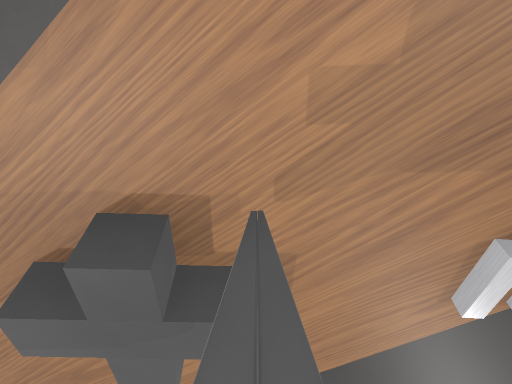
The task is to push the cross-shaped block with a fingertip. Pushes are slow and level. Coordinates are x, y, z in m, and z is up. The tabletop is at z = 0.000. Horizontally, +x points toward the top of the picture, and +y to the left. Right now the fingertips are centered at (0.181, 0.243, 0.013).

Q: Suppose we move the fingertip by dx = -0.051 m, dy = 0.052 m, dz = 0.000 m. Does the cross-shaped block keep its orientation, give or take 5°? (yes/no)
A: yes

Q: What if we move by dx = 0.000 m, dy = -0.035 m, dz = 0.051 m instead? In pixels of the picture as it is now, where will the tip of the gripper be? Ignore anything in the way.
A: (408, 365)

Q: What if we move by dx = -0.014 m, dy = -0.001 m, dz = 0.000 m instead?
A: (261, 248)

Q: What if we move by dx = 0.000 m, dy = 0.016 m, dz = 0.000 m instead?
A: (214, 220)

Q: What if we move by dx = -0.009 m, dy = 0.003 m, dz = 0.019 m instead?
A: (247, 281)
